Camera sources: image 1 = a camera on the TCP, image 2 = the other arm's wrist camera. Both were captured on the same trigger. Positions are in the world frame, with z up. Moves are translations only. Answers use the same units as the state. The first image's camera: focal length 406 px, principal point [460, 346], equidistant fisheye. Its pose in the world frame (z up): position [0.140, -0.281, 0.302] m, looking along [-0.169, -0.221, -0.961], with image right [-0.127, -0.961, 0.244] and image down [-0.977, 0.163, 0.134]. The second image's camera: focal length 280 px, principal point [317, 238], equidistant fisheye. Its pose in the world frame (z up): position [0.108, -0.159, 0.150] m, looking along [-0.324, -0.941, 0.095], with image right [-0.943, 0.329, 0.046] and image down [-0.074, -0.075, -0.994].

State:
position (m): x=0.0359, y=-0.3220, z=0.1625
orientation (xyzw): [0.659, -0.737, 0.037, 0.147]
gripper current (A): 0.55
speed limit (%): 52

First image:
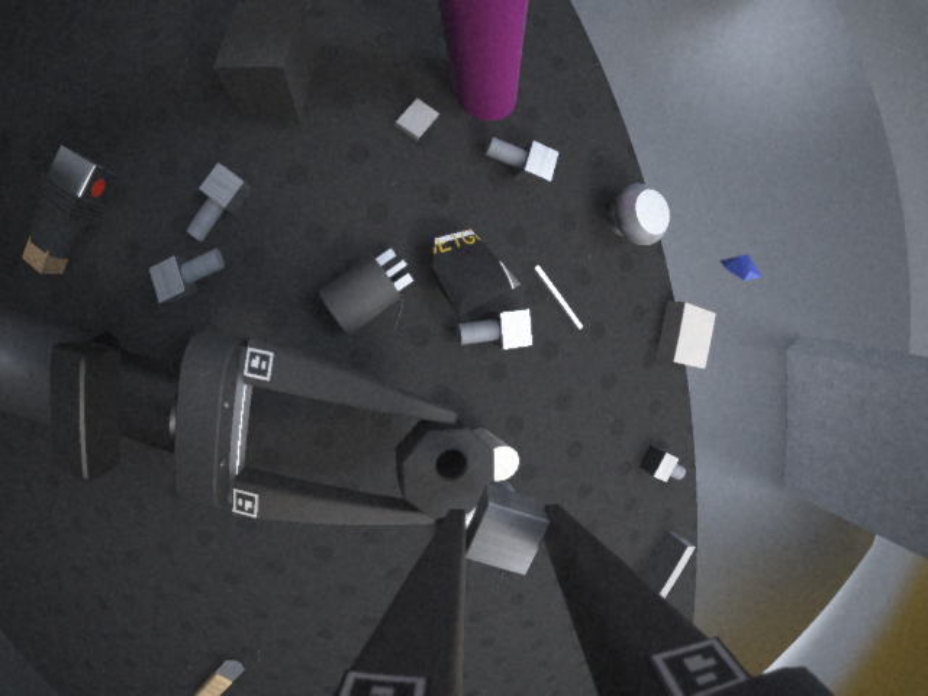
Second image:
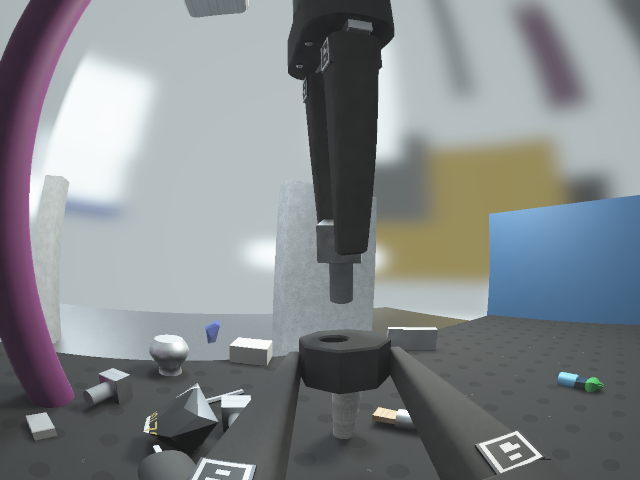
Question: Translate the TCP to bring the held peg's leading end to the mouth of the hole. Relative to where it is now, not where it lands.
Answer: x=0.0119, y=0.0184, z=-0.0221
